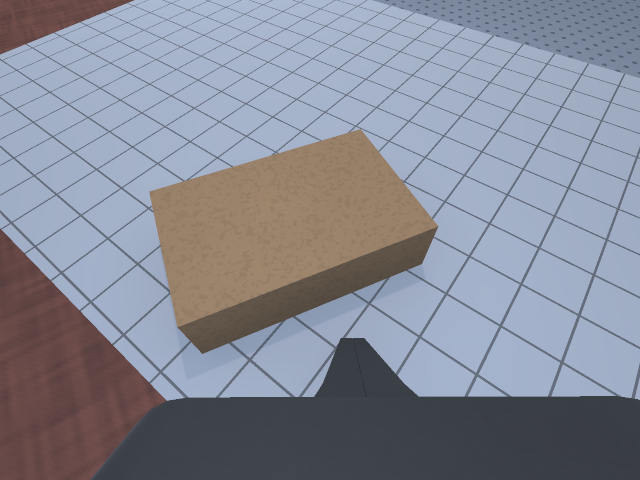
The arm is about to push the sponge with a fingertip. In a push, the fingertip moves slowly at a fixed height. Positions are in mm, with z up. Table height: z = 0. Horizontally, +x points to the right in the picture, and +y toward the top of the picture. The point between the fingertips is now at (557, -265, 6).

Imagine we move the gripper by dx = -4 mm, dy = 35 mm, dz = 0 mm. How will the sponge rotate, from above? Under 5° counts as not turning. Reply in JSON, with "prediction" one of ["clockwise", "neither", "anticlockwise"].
{"prediction": "anticlockwise"}
